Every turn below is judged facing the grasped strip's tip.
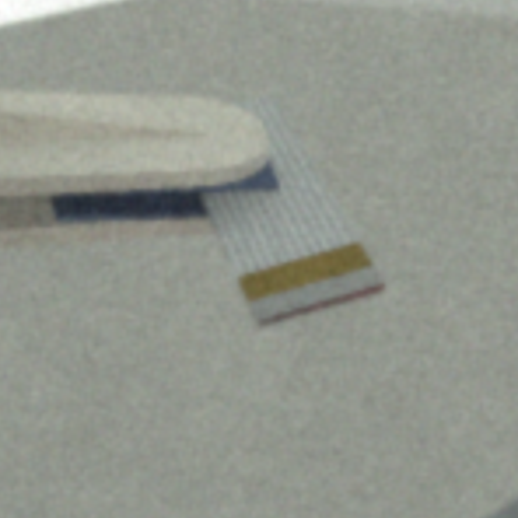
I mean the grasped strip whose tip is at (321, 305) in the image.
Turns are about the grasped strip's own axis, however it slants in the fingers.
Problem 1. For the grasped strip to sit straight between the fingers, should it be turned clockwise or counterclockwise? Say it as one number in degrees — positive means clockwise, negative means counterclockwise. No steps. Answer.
14.4
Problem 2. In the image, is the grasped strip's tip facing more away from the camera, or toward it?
toward
